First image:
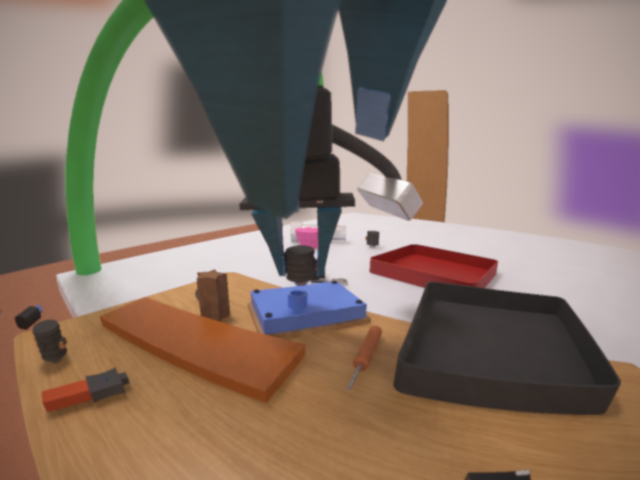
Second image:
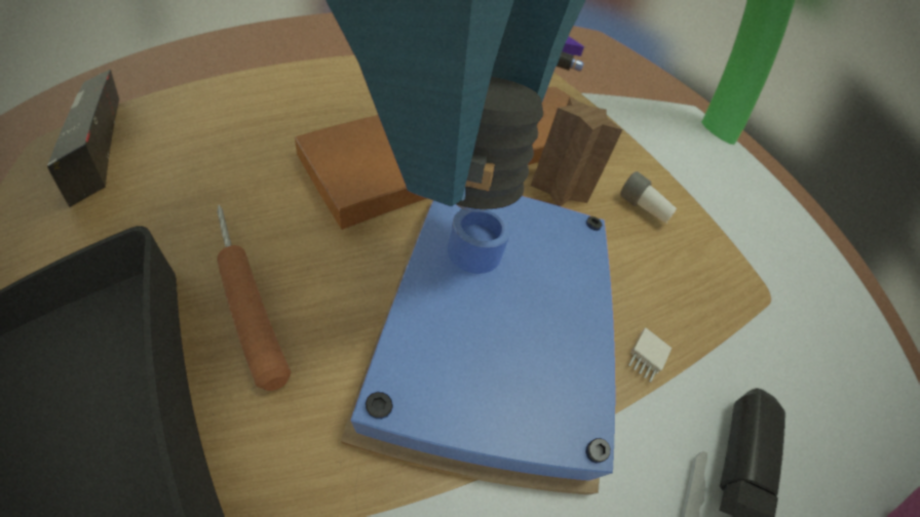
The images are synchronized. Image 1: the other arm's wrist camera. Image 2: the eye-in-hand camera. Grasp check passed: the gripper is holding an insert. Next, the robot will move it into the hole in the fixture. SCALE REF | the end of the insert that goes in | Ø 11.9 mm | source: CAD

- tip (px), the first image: [301, 283]
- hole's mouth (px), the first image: [297, 292]
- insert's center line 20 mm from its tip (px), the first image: [300, 261]
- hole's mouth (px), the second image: [482, 224]
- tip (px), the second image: [472, 199]
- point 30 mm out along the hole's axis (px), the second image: [506, 138]
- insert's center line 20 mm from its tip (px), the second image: [483, 133]
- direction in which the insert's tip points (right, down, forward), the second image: [-0.11, 0.70, 0.71]
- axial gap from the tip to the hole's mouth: 10.2 mm
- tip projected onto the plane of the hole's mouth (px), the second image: [466, 225]
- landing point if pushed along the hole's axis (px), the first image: [301, 294]
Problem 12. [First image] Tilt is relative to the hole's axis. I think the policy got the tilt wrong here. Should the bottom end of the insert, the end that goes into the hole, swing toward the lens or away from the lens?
toward
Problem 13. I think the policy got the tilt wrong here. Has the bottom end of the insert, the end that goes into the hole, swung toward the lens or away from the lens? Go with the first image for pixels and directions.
away
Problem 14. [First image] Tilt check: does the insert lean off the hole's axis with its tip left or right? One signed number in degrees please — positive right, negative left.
+3
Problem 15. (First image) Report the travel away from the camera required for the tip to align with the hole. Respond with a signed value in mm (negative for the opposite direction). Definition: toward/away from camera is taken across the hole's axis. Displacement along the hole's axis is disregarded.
+3.5
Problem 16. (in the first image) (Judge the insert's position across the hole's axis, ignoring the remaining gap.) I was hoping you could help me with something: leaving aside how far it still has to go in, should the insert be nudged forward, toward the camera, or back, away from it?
back
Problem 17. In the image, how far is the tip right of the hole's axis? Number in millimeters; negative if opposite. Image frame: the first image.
+3.4
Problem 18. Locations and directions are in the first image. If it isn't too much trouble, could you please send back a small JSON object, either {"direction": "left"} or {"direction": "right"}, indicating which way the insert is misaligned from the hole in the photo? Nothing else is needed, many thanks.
{"direction": "right"}
